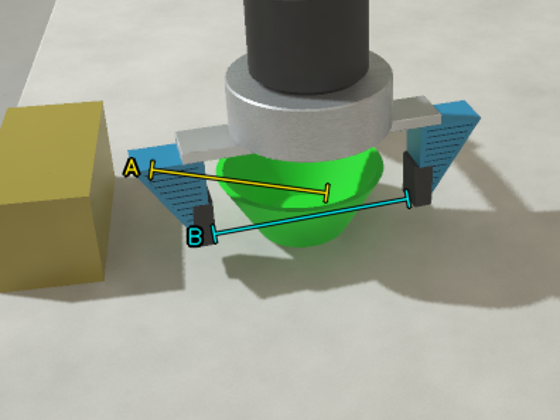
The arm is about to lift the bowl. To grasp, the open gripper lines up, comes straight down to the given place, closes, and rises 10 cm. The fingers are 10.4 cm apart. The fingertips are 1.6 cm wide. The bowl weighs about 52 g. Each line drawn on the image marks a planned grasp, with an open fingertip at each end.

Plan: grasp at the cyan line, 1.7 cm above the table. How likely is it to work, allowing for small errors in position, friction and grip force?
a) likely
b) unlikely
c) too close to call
a
